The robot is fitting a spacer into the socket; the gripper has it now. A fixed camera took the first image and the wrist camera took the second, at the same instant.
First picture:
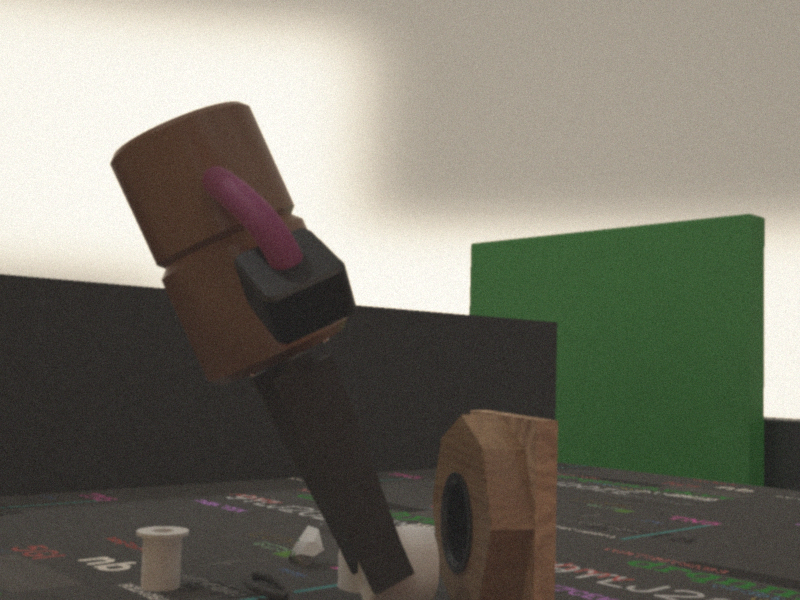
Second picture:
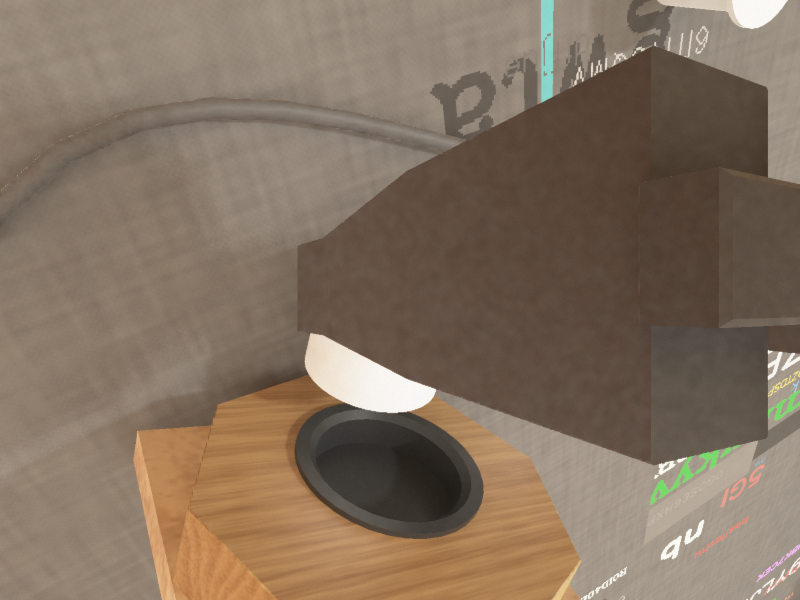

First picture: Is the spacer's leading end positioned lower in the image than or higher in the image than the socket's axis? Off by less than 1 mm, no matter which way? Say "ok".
lower
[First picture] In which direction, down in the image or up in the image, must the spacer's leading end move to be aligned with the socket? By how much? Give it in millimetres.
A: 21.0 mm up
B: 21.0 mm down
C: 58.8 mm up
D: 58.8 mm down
A
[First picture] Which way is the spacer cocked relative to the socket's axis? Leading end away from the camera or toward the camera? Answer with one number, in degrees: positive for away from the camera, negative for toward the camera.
+3
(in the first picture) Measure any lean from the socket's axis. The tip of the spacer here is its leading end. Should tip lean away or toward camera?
toward
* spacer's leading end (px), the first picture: (426, 565)
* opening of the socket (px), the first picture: (454, 522)
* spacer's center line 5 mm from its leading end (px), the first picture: (417, 565)
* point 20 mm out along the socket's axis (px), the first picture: (416, 522)
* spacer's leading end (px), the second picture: (371, 370)
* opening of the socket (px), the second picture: (391, 459)
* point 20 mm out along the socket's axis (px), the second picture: (413, 396)
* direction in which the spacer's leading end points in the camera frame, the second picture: [-0.25, 0.88, 0.41]
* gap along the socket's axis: 13.8 mm
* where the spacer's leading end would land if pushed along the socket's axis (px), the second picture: (358, 410)
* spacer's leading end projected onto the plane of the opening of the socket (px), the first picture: (452, 564)
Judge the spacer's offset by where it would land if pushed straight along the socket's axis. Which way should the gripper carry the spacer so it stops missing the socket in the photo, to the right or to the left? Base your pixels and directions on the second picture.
It should carry it to the right.
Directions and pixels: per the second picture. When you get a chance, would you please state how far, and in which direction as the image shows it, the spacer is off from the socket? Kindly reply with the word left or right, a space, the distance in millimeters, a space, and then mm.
left 12.8 mm
